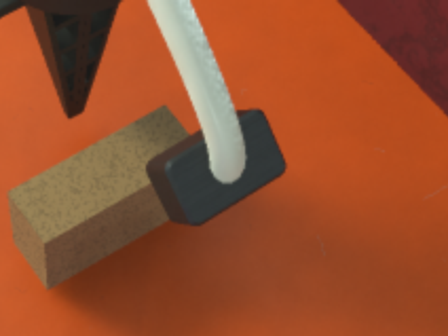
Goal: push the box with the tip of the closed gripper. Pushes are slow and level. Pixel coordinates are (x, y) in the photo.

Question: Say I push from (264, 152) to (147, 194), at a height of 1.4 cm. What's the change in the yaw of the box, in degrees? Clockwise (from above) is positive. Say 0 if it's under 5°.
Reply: 0

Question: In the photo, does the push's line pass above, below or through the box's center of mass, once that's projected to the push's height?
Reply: Through it

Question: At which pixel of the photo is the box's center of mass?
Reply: (105, 199)

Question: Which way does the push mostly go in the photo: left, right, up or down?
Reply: left
